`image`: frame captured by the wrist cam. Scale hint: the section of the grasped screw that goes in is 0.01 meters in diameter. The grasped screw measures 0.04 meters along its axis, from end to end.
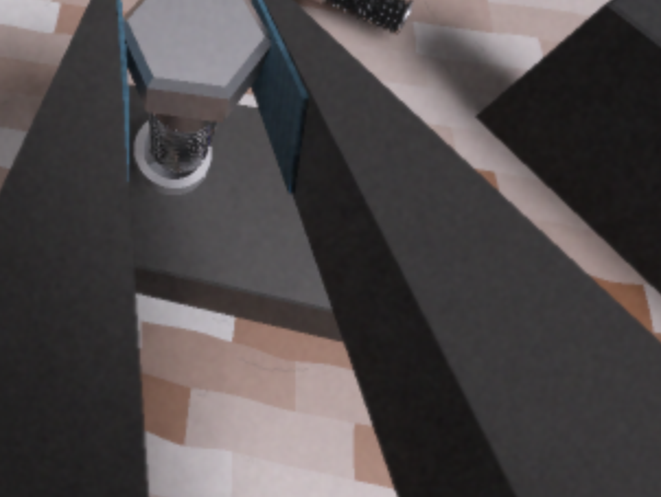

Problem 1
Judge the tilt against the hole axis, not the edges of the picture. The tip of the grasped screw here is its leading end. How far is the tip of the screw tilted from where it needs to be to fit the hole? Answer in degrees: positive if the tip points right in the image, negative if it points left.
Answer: +2°
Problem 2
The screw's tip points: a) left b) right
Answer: b
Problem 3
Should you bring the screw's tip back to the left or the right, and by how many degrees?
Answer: The left, 2°
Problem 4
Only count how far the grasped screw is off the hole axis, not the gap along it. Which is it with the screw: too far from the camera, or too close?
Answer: Too close to the camera, 4.1 mm.
